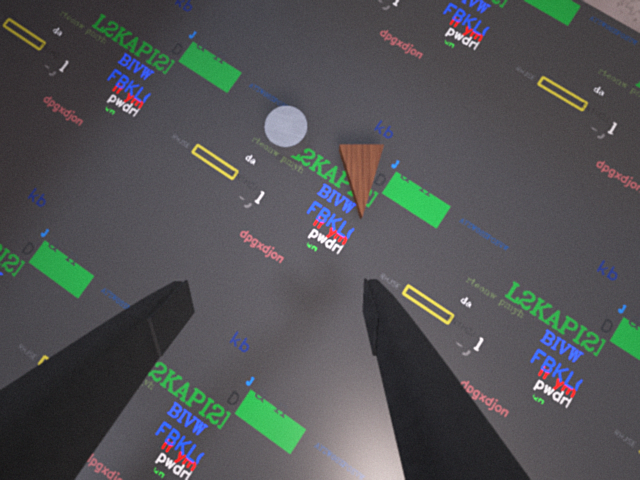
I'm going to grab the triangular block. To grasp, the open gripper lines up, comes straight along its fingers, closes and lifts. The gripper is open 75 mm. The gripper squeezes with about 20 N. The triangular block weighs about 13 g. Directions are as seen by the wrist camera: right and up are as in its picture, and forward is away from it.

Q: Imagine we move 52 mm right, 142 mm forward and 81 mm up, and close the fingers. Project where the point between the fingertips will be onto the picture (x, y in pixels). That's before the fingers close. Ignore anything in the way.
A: (354, 182)

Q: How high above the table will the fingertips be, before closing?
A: 7 mm

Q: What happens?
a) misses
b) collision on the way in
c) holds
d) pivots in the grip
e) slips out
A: c

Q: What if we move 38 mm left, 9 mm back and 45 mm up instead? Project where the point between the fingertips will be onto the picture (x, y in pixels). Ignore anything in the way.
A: (178, 187)

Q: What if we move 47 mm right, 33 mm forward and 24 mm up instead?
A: (370, 240)

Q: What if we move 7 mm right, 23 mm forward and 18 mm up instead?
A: (297, 251)

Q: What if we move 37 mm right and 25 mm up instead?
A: (361, 238)

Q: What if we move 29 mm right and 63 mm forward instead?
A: (334, 275)

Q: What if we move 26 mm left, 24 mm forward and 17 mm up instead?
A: (235, 253)

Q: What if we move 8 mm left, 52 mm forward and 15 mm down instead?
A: (278, 301)

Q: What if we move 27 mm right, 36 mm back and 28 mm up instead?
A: (346, 228)
